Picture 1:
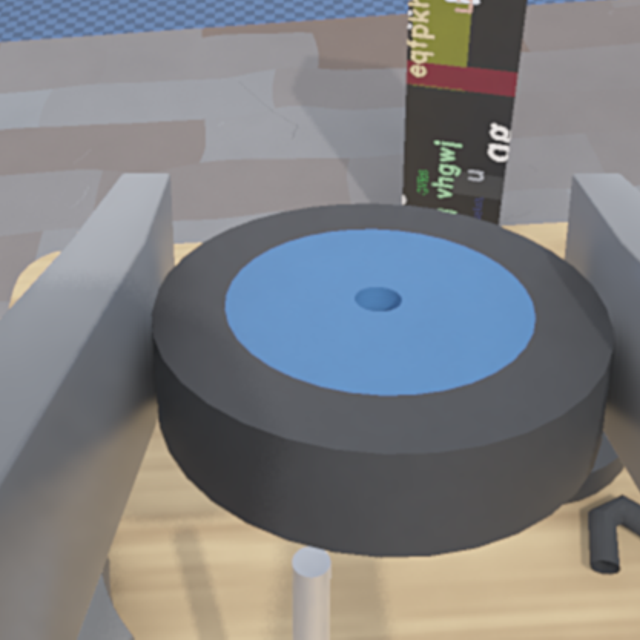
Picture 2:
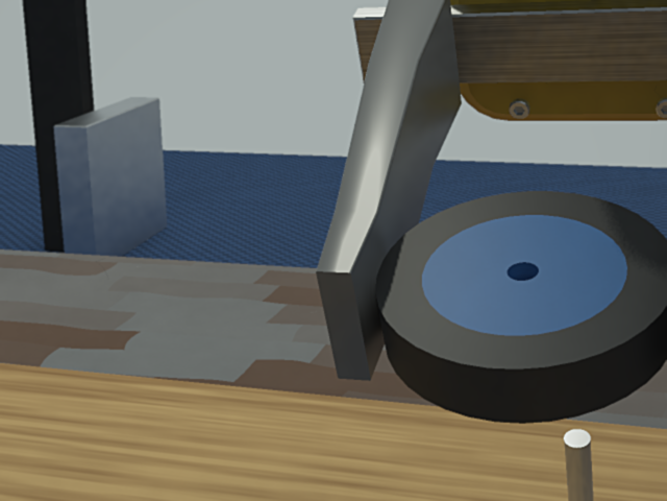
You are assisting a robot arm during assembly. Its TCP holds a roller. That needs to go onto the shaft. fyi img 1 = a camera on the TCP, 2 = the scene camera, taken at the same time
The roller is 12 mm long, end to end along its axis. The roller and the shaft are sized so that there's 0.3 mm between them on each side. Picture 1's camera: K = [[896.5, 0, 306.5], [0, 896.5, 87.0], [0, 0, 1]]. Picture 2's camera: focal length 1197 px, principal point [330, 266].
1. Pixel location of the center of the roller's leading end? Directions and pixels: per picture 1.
[375, 390]
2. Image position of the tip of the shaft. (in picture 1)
[311, 561]
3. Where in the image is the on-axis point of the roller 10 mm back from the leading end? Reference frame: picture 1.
[377, 313]
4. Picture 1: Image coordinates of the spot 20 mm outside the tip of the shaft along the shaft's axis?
[311, 425]
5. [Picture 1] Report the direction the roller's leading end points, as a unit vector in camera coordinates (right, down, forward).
[0.00, 0.95, 0.30]
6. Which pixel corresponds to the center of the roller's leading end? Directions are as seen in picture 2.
[527, 327]
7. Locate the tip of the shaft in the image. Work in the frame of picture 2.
[577, 438]
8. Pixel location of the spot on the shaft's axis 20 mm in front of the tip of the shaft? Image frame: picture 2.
[572, 353]
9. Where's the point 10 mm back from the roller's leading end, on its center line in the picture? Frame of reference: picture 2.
[523, 280]
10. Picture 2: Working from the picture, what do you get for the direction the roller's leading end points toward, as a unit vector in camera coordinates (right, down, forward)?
[0.16, 0.81, 0.57]
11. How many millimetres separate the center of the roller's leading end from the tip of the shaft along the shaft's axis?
25.0 mm
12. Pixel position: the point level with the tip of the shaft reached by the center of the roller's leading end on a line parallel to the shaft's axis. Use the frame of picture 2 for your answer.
[536, 433]
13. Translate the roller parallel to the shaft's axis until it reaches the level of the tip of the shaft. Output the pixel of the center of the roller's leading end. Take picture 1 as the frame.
[371, 563]
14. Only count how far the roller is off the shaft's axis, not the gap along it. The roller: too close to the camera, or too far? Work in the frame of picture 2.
Too far
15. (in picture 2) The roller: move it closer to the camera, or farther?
Closer
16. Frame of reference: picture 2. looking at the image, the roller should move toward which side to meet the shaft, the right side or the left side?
the right side
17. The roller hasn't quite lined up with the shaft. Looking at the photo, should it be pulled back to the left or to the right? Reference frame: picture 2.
It should be pulled back to the right.
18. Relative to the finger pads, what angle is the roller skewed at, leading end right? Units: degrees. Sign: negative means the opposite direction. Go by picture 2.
0
